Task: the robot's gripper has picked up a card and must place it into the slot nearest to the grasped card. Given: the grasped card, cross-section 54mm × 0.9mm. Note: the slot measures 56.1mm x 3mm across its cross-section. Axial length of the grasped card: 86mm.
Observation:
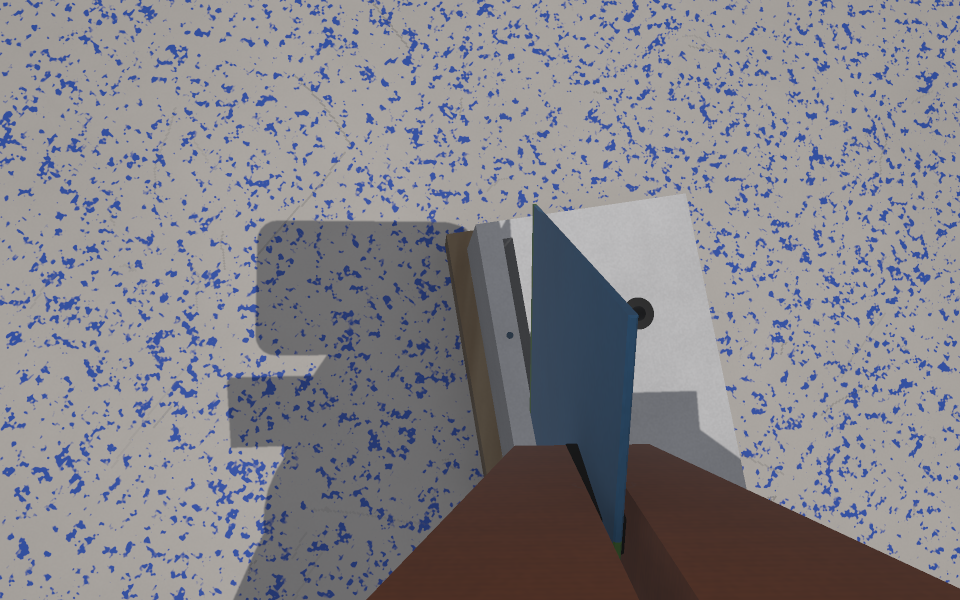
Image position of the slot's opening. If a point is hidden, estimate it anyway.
(524, 332)

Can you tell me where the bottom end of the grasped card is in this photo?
(532, 312)

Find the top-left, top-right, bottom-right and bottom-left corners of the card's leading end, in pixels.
(532, 209), (536, 209), (532, 404), (529, 404)

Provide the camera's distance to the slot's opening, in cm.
15.9 cm

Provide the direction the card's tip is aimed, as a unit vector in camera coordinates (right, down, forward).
[0.00, -0.28, 0.96]

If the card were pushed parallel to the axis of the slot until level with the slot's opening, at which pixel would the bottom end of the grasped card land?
(519, 317)

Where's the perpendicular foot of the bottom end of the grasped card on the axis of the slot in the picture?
(538, 329)

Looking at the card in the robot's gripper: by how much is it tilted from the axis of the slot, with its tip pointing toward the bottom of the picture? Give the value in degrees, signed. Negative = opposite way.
-22

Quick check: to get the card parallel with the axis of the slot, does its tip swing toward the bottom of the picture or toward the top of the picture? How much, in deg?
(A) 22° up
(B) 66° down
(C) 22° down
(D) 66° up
C

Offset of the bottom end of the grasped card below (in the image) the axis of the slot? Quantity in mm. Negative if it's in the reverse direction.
-4.3

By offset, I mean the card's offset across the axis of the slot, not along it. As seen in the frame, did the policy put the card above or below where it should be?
Above

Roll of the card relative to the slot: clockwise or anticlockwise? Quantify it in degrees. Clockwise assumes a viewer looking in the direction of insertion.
Clockwise, 8°

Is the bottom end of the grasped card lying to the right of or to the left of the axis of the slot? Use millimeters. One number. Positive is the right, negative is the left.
-1.4

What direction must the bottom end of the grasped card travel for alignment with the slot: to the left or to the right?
Right
